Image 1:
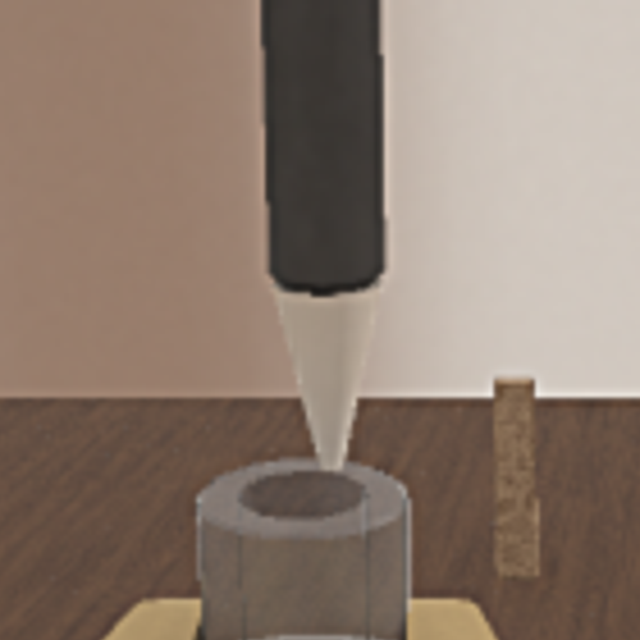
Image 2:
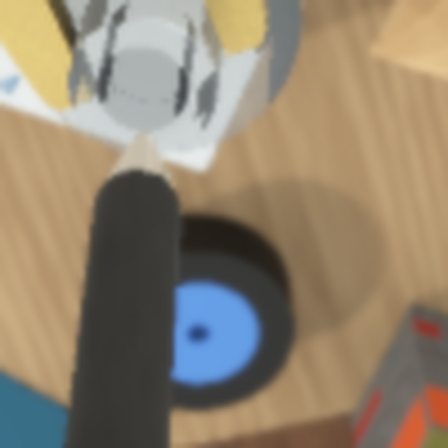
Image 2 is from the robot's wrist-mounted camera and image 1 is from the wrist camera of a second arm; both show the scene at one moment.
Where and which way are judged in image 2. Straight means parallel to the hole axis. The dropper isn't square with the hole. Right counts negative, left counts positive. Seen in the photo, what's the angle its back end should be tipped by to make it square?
2°

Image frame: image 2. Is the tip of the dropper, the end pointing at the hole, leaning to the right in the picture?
No

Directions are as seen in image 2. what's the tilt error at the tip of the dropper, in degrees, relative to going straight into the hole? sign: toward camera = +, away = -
+3°

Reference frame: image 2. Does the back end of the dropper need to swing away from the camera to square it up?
No

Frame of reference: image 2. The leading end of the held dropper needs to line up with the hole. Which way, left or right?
left

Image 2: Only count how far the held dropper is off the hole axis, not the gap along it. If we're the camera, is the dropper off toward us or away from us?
away from us

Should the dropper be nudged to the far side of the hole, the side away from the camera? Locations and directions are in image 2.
No

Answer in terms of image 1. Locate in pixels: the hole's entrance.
(302, 494)

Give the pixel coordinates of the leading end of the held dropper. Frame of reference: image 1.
(331, 467)

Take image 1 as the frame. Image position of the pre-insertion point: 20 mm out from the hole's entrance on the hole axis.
(296, 252)

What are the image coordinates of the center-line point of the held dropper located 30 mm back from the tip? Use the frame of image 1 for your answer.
(323, 102)

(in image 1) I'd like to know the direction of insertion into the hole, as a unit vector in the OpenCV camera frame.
[0.00, 0.94, 0.34]

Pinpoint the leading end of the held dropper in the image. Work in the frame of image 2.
(143, 138)

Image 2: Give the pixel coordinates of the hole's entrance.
(142, 89)

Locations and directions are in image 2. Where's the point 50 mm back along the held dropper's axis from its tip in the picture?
(122, 386)

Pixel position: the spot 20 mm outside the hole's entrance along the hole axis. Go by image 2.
(129, 165)

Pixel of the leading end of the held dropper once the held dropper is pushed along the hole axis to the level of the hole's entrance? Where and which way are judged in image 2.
(143, 137)

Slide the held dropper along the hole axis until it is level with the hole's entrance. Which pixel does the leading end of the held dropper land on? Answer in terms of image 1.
(331, 469)
